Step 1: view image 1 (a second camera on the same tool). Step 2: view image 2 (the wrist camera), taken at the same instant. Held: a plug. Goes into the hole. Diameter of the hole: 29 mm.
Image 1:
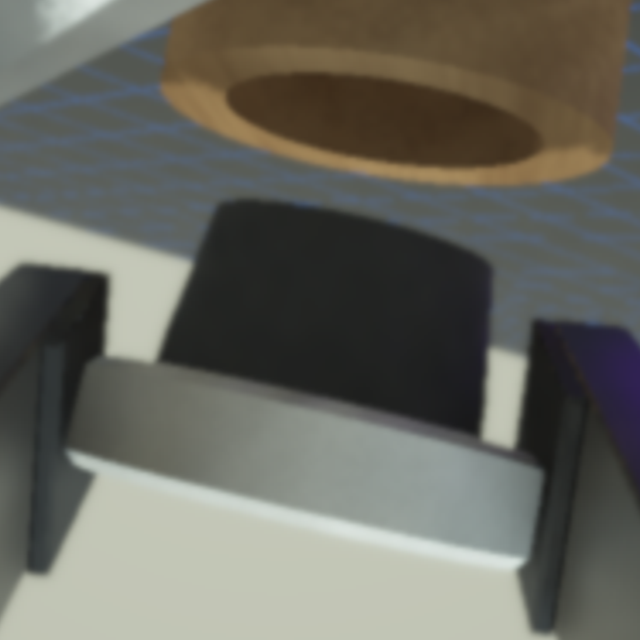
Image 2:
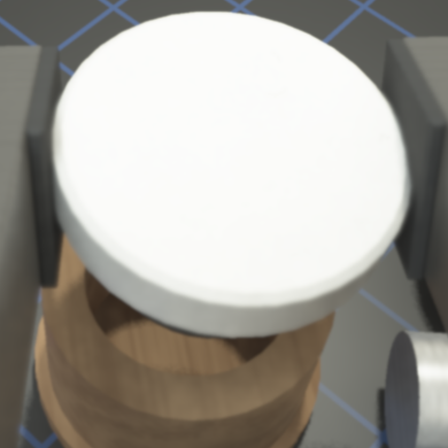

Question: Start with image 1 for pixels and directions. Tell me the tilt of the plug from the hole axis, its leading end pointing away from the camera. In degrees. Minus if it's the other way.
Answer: 0.0

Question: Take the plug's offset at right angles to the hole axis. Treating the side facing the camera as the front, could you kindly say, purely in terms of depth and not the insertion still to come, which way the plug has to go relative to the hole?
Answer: Toward the back

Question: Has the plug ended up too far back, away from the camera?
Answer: No
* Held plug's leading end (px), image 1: (353, 240)
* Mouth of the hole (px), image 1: (382, 125)
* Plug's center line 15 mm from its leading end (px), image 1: (314, 410)
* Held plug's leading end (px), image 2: (204, 249)
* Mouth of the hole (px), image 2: (189, 276)
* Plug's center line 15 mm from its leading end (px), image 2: (222, 183)
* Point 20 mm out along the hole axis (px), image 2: (201, 197)
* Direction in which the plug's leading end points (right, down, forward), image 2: [-0.11, 0.59, 0.80]
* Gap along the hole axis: 11.3 mm
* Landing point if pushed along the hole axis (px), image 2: (197, 291)
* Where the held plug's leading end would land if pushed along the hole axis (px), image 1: (372, 117)

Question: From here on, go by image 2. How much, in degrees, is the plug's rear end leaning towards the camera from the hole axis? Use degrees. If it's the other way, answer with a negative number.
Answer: -0.6

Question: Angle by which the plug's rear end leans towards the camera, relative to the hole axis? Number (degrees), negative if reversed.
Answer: -0.6
